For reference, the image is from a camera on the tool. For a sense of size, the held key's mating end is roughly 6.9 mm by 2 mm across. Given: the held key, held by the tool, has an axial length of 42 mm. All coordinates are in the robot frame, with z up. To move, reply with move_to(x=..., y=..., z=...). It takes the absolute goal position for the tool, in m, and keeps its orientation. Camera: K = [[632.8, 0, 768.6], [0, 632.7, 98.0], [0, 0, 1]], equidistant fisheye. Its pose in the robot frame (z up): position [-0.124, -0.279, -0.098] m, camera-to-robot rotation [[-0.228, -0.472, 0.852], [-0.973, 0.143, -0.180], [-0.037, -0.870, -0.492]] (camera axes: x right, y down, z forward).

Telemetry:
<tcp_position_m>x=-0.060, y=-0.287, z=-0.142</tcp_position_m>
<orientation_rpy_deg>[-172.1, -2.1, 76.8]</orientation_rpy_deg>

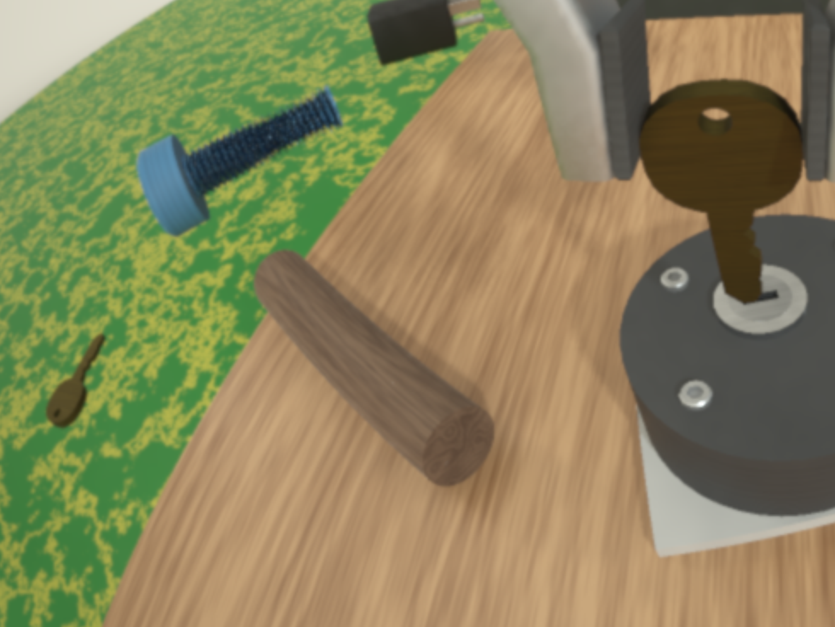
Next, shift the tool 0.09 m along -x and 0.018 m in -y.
move_to(x=-0.150, y=-0.305, z=-0.142)

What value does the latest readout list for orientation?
[-172.1, -2.1, 76.8]
